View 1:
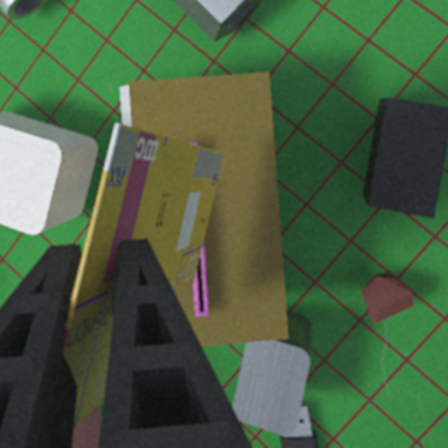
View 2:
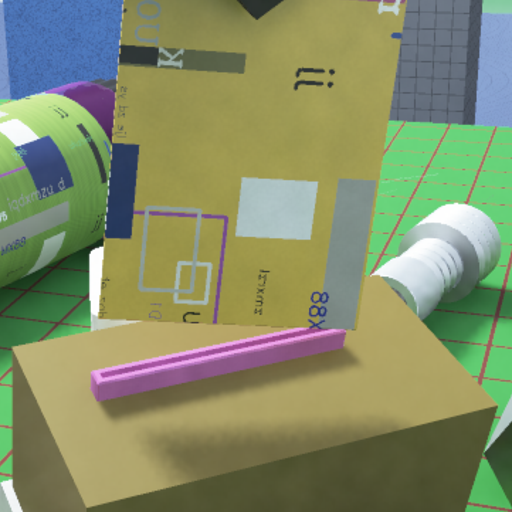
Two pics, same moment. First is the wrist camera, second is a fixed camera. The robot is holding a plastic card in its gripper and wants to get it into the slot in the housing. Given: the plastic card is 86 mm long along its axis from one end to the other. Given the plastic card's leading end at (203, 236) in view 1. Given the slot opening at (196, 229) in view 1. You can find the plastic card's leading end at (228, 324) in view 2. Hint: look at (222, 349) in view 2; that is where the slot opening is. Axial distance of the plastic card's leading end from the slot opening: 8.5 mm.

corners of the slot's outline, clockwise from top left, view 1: (188, 149), (193, 148), (204, 310), (199, 310)
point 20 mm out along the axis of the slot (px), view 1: (198, 243)
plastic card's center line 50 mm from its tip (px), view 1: (151, 257)
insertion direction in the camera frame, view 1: [-0.03, 0.02, 1.00]
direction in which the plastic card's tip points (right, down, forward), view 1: [0.25, 0.14, 0.96]
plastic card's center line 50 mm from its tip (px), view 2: (256, 82)
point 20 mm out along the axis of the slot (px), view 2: (232, 273)
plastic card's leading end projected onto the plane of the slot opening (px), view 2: (224, 355)
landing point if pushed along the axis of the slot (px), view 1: (202, 230)
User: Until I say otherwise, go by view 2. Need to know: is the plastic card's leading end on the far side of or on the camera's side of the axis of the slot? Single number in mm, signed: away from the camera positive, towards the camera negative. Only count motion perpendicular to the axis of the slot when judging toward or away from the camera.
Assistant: -1.9
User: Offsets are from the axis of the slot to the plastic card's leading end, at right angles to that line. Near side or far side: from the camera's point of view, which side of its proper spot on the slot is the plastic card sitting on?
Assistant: Near side
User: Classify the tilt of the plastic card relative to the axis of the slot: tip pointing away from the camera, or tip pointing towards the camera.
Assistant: towards
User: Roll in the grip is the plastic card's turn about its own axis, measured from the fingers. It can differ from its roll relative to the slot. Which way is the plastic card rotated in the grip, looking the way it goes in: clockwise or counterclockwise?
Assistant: clockwise
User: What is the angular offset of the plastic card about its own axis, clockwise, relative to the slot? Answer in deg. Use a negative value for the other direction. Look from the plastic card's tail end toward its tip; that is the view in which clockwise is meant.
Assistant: 17
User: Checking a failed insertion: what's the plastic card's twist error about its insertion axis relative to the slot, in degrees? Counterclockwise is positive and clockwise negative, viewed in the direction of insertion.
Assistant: -17°
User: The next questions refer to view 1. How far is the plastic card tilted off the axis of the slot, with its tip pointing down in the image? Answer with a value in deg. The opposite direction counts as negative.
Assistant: 7
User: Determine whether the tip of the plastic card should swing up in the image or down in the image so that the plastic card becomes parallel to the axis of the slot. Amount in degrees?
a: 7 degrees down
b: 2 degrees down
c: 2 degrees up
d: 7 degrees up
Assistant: d
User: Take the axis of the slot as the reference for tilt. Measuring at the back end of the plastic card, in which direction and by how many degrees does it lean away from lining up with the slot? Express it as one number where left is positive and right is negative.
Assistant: +16°
